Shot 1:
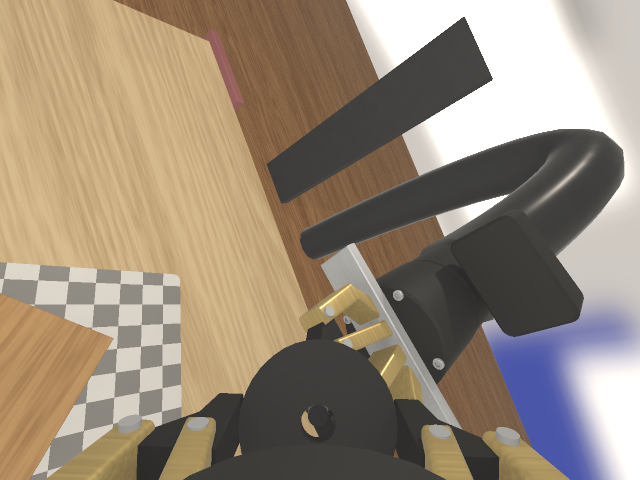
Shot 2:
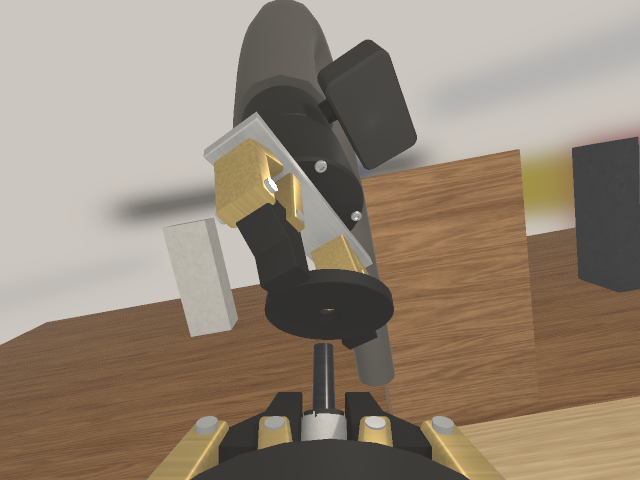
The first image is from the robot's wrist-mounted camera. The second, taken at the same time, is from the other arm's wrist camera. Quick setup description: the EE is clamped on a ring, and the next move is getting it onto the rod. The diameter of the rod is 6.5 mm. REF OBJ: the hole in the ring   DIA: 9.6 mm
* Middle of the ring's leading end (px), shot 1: (318, 418)
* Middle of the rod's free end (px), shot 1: (318, 415)
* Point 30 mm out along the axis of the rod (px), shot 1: (318, 459)
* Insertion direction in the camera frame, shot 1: [-0.01, 0.23, 0.97]
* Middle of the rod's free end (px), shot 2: (323, 346)
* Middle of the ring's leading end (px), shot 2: (329, 315)
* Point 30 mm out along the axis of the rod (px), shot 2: (322, 268)
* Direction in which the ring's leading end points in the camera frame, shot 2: [0.00, 0.77, -0.63]
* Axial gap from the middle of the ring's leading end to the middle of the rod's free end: 10 mm
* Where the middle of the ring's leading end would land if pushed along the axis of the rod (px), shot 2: (329, 345)
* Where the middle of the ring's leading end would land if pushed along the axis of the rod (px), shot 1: (318, 407)
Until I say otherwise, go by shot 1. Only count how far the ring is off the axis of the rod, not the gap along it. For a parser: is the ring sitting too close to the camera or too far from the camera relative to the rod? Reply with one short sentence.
It is too close to the camera.
